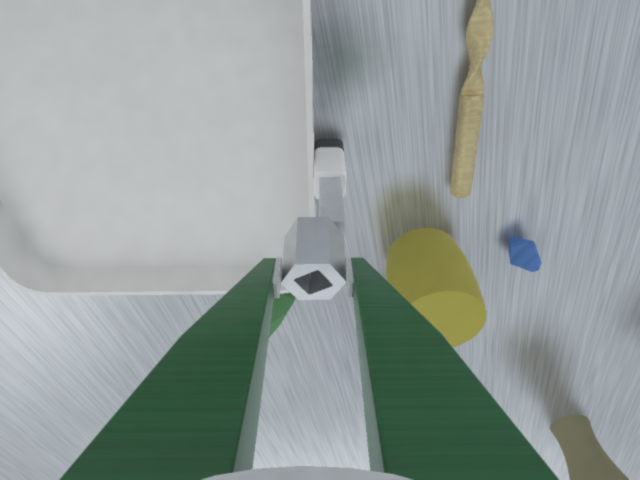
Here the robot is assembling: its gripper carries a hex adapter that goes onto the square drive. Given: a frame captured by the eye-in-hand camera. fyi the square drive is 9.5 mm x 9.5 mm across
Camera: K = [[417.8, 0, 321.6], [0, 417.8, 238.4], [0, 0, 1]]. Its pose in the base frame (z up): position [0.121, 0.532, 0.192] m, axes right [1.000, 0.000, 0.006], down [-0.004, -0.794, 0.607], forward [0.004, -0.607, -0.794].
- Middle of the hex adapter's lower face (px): (314, 235)
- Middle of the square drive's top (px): (331, 232)
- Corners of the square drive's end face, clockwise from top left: (319, 221), (345, 221), (344, 242), (319, 242)
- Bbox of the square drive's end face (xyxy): [319, 221, 345, 242]
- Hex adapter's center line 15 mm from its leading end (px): (313, 266)
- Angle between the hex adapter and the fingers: 15.3°
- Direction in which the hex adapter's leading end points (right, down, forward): [0.00, -0.72, 0.70]
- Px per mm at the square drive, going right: 2.7
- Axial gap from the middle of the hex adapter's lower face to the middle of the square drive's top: 2 mm
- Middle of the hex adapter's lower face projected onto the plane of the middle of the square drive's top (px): (314, 231)
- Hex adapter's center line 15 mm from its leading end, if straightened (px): (313, 261)

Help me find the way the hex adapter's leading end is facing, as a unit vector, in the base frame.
[0.00, 0.14, -0.99]

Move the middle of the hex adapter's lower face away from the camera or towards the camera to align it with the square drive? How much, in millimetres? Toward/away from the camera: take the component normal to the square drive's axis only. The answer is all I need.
0 mm

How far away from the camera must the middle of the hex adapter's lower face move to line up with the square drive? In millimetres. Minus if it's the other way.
0

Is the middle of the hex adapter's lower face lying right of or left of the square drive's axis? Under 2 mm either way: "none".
Left

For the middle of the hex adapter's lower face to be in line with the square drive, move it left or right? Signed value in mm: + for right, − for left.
7

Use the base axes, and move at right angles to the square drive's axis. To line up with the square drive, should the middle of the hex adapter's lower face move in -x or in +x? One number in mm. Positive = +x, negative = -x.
7

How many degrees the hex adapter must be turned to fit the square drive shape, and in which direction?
31.5° clockwise

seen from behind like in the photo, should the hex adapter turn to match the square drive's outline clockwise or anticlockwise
clockwise

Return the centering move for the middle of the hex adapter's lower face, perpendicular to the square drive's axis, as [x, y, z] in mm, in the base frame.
[6.5, -0.2, 0.0]

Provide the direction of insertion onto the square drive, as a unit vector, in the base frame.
[0.00, 0.00, -1.00]

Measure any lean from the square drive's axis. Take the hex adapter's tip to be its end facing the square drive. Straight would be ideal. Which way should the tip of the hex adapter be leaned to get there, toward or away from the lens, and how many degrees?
Away from the lens, 8.3°
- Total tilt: 8.3°
